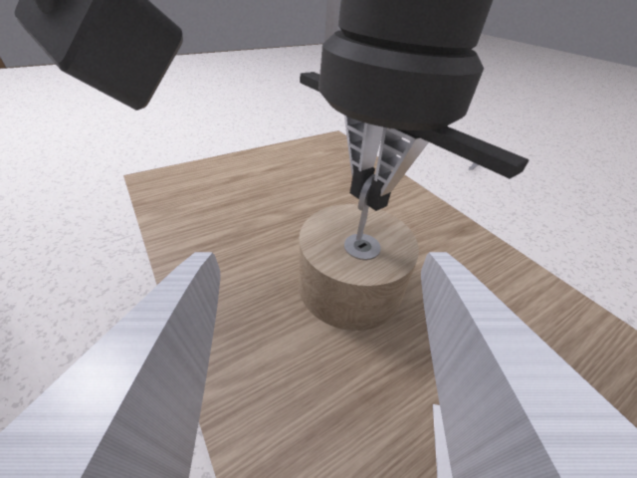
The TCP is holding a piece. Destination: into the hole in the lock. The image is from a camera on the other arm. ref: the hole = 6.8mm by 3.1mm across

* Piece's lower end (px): [358, 240]
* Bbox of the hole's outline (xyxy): [357, 242, 367, 248]
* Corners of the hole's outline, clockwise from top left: [357, 246], [364, 242], [367, 244], [360, 248]
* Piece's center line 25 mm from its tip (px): [365, 211]
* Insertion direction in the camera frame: [-0.06, 0.74, 0.67]
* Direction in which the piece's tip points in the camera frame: [-0.07, 0.72, 0.69]
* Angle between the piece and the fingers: 4°
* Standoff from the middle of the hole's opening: 2.0 mm
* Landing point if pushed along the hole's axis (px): [358, 242]
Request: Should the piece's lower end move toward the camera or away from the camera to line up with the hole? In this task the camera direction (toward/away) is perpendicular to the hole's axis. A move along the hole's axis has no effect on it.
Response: Toward
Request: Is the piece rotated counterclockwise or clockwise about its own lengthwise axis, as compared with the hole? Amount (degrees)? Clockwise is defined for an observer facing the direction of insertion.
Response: Can't tell exactly from this view: somewhere between 8° clockwise and 30° counterclockwise. I'd look again from closer, or from another side.
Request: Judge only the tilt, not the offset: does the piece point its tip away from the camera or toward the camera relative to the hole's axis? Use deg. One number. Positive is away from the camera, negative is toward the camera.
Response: +2
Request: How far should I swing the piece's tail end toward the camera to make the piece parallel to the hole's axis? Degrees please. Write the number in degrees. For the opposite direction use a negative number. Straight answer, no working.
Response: -2
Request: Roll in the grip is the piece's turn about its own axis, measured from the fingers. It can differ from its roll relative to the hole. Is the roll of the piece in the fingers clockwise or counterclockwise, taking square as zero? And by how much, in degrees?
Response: Can't tell exactly from this view: somewhere between 12° counterclockwise and 50° counterclockwise. I'd look again from closer, or from another side.
